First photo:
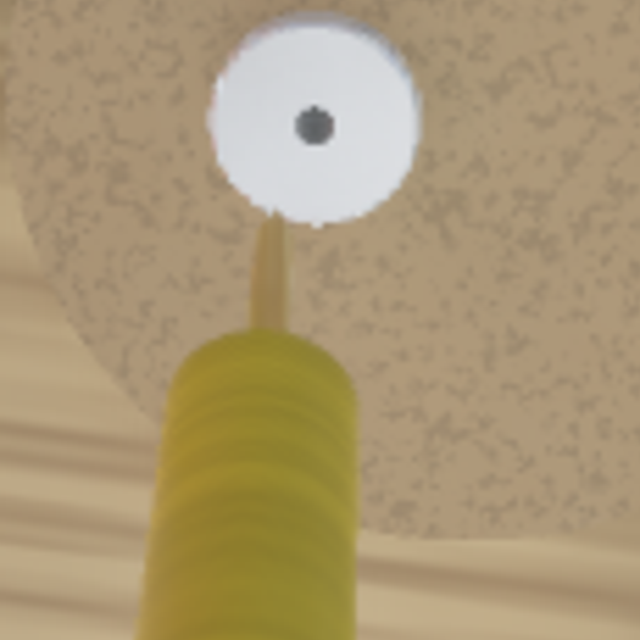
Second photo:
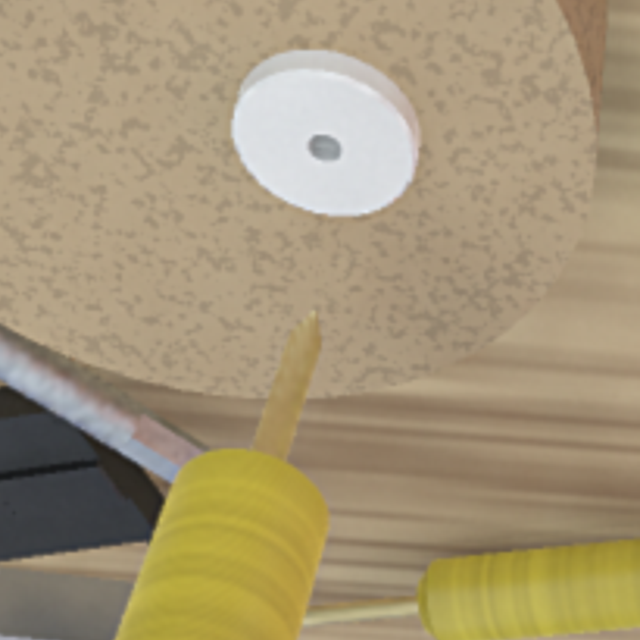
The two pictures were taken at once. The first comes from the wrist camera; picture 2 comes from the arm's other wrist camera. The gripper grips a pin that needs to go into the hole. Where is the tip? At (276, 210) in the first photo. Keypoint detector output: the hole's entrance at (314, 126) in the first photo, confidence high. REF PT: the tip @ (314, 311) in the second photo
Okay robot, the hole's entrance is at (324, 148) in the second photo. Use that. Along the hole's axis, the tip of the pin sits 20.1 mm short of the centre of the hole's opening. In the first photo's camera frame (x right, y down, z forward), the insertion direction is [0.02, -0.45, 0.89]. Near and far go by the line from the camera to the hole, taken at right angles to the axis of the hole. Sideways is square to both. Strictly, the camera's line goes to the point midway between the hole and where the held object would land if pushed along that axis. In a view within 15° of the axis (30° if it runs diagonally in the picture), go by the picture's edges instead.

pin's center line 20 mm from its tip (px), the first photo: (265, 367)
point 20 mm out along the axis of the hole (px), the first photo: (300, 218)
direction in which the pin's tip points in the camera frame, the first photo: [0.00, -0.58, 0.81]
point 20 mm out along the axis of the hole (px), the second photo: (293, 306)
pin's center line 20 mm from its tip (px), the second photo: (265, 466)
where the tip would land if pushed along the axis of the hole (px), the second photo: (344, 152)
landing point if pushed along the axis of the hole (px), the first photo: (293, 119)
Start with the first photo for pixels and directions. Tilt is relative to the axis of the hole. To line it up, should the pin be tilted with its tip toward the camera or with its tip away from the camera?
Tilt it 8° with its tip away from the camera.
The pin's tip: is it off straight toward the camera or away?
Toward, by 8°.
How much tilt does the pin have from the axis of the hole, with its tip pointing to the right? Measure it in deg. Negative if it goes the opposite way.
-3
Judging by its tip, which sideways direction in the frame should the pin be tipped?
Right
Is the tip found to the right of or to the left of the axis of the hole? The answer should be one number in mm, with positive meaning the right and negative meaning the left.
-1.7
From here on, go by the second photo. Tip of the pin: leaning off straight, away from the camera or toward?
Away
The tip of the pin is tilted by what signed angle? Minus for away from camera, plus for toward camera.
-7°
